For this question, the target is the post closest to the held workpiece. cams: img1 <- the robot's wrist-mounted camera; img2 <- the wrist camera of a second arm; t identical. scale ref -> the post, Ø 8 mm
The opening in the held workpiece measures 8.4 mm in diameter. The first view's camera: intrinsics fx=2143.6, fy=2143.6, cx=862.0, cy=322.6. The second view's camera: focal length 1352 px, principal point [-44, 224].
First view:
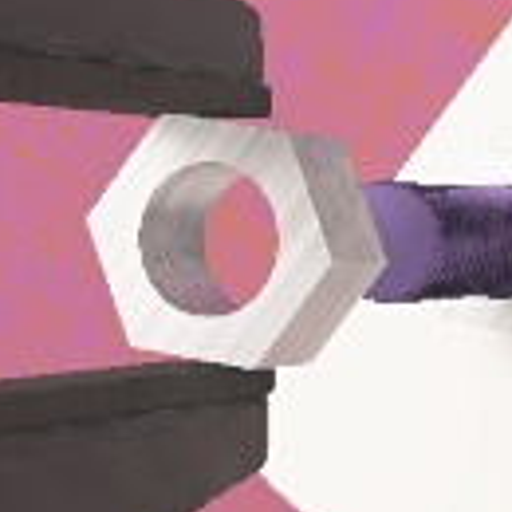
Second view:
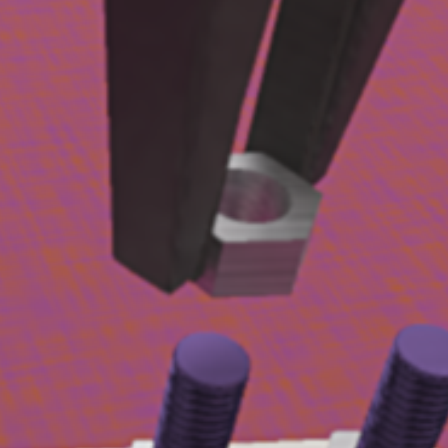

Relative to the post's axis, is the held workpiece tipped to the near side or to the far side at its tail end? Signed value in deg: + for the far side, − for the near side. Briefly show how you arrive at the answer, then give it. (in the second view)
Leading end at [231, 253]
10 mm back along its center line: [251, 166]
If it were straight, that would be at [252, 168]
The difference has a component of 2.0 px to the far side
At about 6.59 px/mm, that's 2.0 / 6.59 = 0.3 mm
Its tail end leans asin(0.3 / 10) = 2° that way, so its leading end points to the near side
Answer: 2

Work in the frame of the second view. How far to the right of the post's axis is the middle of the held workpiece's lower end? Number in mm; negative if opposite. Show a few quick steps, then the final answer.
Leading end at [231, 253], post at [212, 357]
Gap along the axis ≈ 13.1 mm
Pushed straight on, it lands at [207, 353]
Its miss has a component of 6.6 px left
Scale that way ≈ 10.25 px/mm
Offset = 6.6 / 10.25 = 0.6 mm
Answer: -0.6

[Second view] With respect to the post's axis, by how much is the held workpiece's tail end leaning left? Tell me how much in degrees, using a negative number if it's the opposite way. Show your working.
Leading end at [231, 253]
10 mm back along its center line: [251, 166]
If it were straight, that would be at [252, 168]
The difference has a component of 1.4 px left
At about 11.47 px/mm, that's 1.4 / 11.47 = 0.1 mm
Its tail end leans asin(0.1 / 10) = 1° that way, so its leading end points right
Answer: 1
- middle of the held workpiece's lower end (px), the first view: [271, 242]
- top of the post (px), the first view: [382, 242]
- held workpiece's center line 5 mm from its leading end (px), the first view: [225, 240]
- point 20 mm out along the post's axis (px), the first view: [222, 243]
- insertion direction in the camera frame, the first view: [0.21, -0.04, 0.98]
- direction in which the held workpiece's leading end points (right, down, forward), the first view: [0.23, -0.02, 0.97]
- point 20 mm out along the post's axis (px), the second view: [252, 200]
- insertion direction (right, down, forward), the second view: [-0.06, 0.77, 0.64]
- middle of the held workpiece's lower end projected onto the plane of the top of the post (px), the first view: [371, 241]
